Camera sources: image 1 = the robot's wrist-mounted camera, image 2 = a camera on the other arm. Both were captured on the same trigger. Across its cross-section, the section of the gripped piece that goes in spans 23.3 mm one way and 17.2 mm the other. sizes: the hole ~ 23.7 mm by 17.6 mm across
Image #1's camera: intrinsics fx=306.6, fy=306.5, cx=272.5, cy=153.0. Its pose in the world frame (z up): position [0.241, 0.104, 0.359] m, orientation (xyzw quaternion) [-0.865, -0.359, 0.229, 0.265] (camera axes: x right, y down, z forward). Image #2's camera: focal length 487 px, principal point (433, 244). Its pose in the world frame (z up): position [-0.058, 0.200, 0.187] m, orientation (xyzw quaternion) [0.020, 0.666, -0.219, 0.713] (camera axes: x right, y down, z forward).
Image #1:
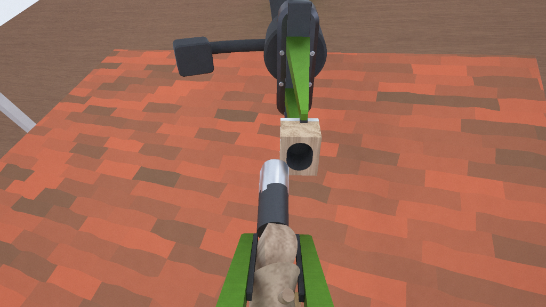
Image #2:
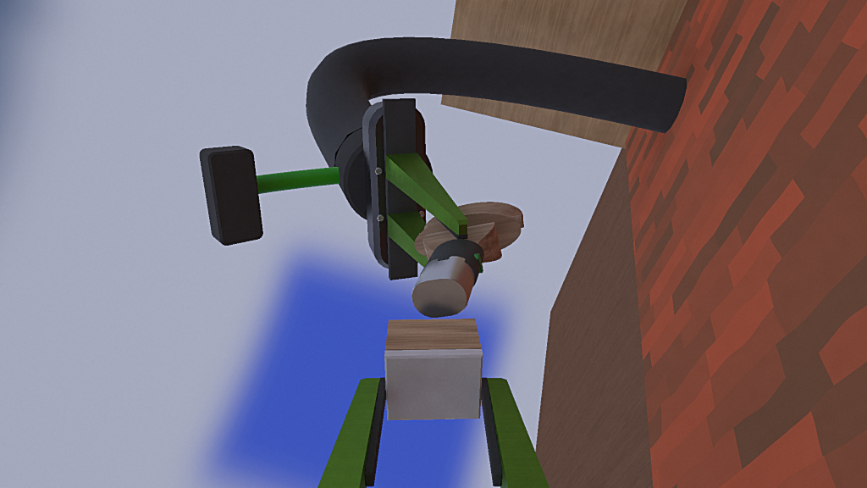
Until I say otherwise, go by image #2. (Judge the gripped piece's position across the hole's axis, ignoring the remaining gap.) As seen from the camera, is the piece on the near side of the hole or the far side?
near
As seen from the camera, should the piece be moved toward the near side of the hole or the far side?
far
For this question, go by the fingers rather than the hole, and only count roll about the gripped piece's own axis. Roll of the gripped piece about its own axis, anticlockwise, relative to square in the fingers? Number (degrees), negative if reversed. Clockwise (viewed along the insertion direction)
-15
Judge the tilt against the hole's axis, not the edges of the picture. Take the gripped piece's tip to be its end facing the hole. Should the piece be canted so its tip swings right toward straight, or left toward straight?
Right
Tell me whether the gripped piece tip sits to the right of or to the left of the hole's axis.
Right
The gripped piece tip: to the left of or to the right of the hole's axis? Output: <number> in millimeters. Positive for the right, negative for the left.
3.9
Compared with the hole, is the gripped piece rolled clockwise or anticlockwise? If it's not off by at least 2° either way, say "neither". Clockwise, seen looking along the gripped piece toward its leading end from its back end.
Clockwise
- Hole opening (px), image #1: (299, 157)
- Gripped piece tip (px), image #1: (274, 169)
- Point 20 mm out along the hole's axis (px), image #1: (301, 177)
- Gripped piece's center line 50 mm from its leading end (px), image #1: (272, 242)
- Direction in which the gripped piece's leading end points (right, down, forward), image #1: [0.02, -0.78, 0.63]
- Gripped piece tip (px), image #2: (438, 298)
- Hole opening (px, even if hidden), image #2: (432, 349)
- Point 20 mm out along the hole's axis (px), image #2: (430, 322)
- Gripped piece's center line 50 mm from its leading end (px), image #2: (459, 251)
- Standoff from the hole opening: 9.6 mm
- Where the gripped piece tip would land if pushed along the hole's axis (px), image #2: (439, 310)
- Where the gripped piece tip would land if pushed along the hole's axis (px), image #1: (274, 160)
